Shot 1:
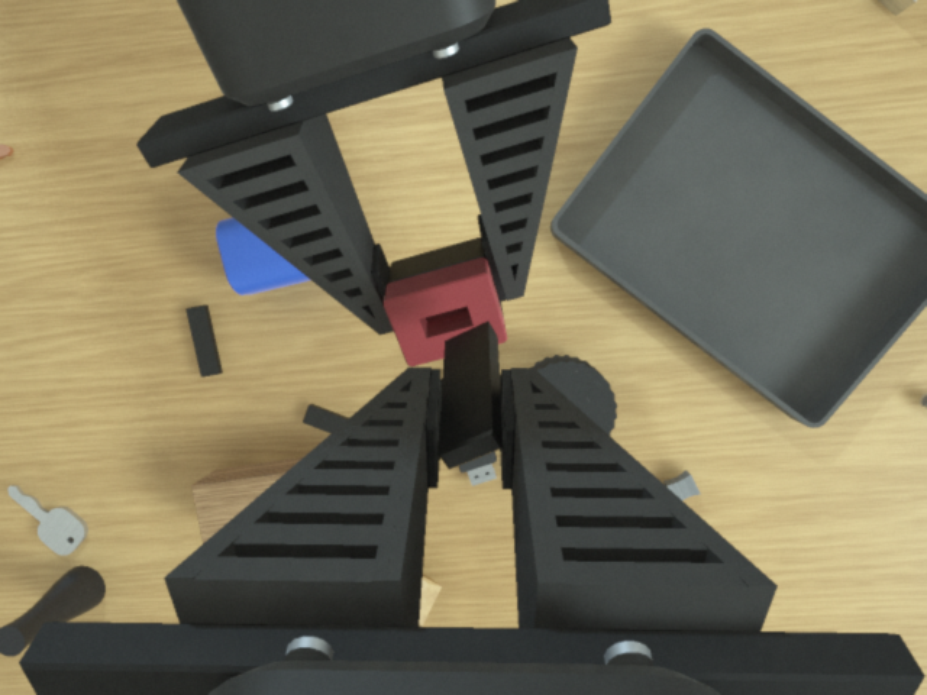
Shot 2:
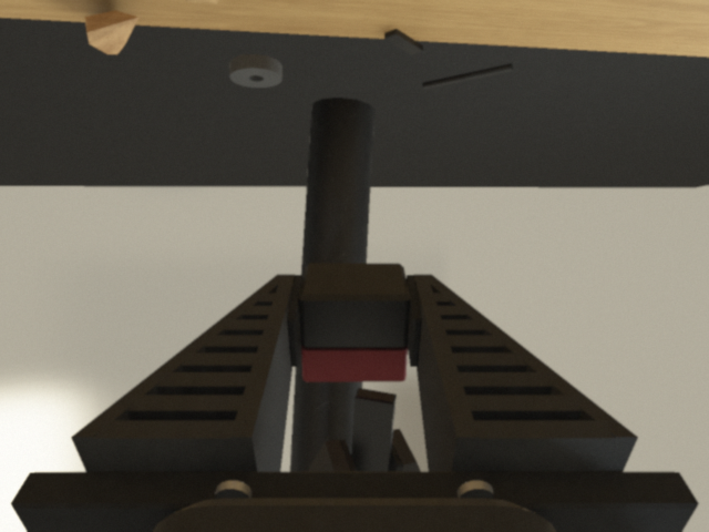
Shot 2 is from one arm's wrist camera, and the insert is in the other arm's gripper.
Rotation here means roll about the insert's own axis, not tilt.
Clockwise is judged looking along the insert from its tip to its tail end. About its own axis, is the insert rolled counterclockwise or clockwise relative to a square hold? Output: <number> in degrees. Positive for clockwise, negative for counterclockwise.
+29

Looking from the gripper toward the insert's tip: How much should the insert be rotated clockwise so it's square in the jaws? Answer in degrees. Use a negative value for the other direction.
+29
